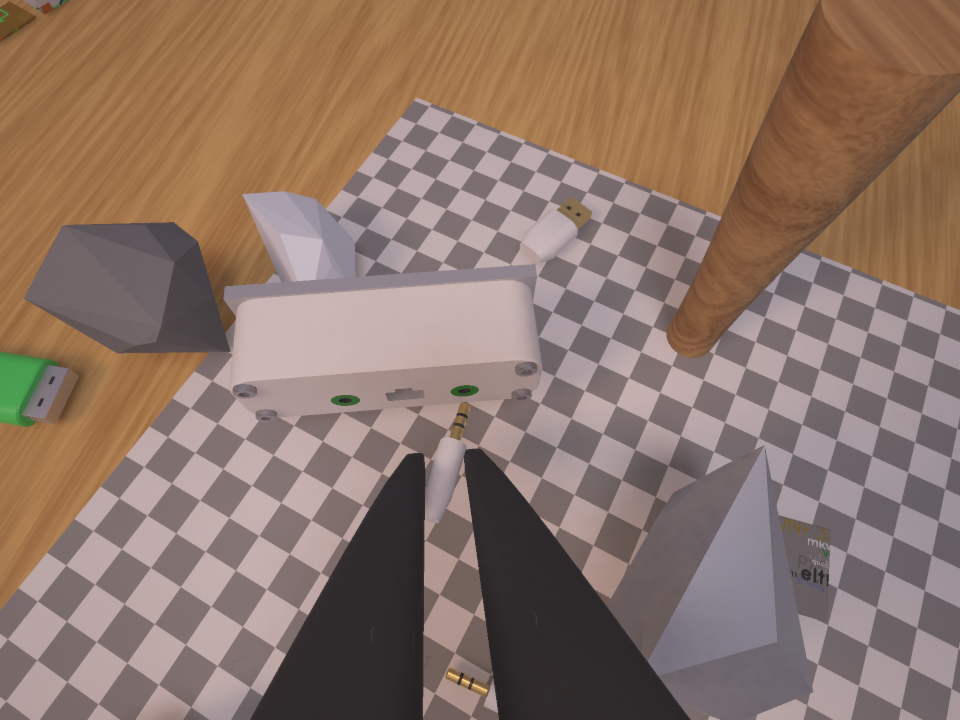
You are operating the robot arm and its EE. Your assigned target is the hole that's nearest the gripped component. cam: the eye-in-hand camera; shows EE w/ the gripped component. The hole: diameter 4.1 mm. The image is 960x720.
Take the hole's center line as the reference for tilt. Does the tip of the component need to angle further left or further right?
Further left
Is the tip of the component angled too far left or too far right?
Too far right
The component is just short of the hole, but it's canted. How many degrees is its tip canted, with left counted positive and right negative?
-20°
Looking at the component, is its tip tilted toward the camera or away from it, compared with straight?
away
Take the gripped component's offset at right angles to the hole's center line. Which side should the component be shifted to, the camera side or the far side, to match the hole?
The far side, 2.4 mm.
